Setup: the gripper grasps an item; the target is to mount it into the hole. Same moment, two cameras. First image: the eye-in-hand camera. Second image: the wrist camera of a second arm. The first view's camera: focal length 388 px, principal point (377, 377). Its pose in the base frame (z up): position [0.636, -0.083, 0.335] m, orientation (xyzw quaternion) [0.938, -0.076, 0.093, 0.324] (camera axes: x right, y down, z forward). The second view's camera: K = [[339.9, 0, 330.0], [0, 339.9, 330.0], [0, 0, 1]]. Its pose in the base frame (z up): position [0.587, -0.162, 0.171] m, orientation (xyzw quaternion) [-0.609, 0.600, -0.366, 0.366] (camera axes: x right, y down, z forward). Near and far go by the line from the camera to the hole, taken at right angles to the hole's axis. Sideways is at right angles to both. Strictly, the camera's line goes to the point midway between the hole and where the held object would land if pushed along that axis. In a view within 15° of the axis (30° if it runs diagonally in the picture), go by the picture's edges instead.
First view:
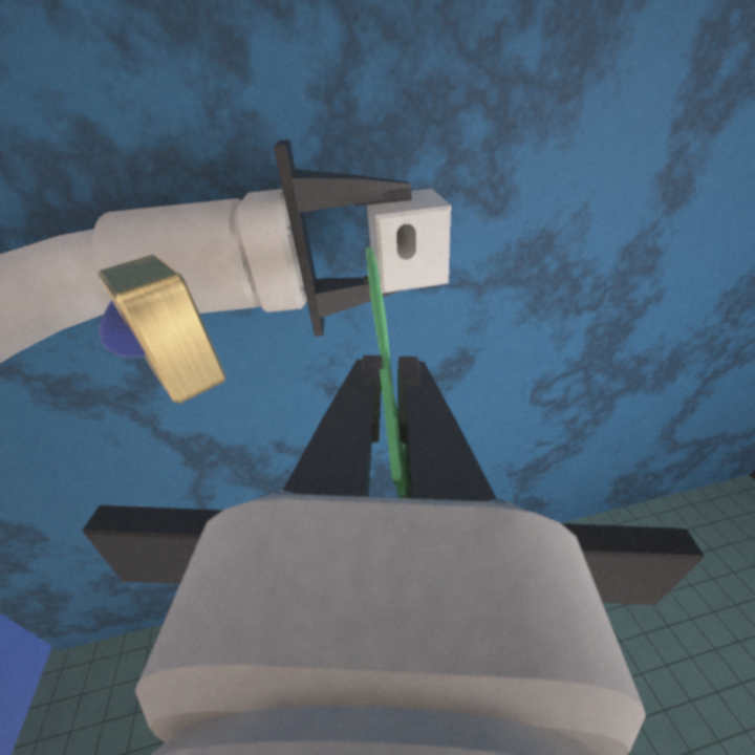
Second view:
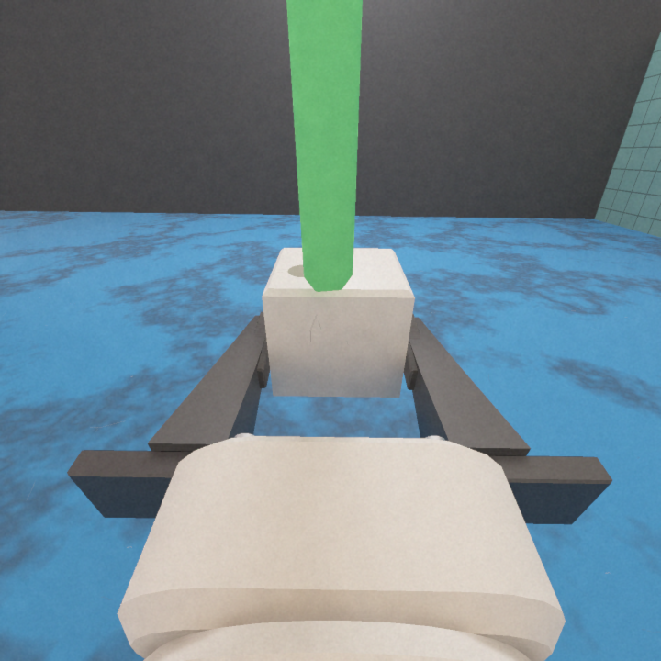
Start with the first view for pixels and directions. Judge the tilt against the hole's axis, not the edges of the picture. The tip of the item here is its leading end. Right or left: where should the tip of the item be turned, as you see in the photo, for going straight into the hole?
left

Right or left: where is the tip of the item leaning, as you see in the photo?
right

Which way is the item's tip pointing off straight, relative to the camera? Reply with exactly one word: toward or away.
away

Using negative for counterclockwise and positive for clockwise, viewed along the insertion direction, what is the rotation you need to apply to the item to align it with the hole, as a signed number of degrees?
+9°

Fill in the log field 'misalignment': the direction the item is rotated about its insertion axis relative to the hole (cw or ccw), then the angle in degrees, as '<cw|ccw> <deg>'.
ccw 9

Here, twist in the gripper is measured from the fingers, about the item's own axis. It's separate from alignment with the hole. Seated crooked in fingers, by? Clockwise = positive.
-14°

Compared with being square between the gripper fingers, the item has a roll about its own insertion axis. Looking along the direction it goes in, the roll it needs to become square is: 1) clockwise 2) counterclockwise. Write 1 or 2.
1

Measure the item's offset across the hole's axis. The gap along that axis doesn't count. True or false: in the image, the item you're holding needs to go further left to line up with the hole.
False
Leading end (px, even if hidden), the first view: (371, 256)
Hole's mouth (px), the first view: (406, 242)
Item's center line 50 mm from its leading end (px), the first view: (377, 299)
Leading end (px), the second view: (328, 288)
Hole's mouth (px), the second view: (318, 270)
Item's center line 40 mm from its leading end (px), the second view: (326, 106)
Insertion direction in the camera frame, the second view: [-0.01, 0.85, 0.53]
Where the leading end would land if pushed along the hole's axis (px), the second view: (328, 299)
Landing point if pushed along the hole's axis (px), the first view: (370, 254)

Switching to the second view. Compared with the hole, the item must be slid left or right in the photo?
Left

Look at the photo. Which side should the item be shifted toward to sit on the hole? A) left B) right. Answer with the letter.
A
